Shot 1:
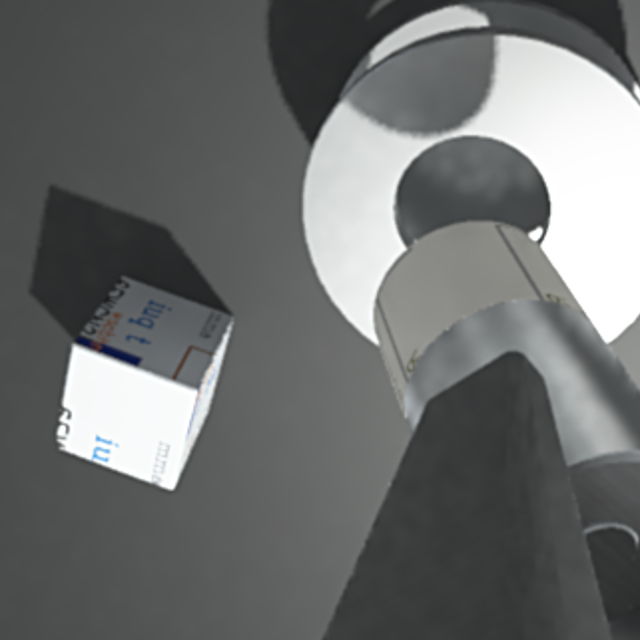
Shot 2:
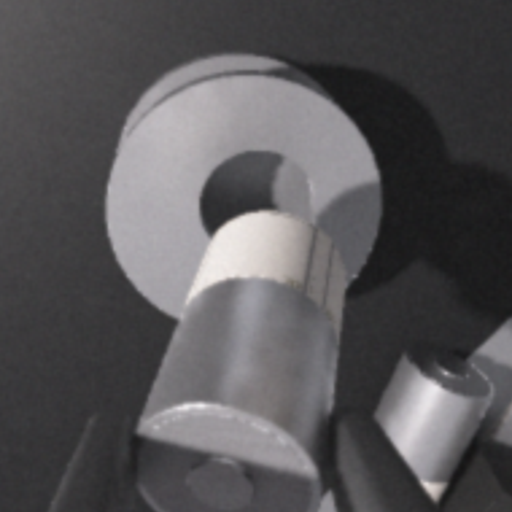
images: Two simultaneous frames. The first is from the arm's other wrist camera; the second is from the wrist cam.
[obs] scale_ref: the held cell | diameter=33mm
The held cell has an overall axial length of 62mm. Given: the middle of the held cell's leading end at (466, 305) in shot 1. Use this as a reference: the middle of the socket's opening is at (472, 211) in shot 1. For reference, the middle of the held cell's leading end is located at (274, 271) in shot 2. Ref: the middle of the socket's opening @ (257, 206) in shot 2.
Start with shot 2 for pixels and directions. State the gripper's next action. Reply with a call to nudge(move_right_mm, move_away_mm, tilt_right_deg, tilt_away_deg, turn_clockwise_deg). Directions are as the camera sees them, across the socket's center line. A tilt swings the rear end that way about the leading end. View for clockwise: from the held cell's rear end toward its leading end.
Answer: nudge(0.2, -0.1, 17, -6, 0)
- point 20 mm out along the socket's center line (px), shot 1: (469, 249)
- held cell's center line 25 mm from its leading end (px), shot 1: (509, 389)
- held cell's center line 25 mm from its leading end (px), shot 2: (257, 340)
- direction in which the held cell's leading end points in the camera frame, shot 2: [0.22, -0.48, 0.85]
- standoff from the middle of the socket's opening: 43.7 mm
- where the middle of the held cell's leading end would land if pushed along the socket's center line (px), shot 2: (256, 206)
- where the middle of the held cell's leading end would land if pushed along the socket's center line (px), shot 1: (473, 211)
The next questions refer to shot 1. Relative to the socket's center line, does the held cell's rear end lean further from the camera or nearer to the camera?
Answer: further
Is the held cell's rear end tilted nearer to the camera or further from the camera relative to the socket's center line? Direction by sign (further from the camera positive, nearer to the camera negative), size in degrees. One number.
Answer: +4.8
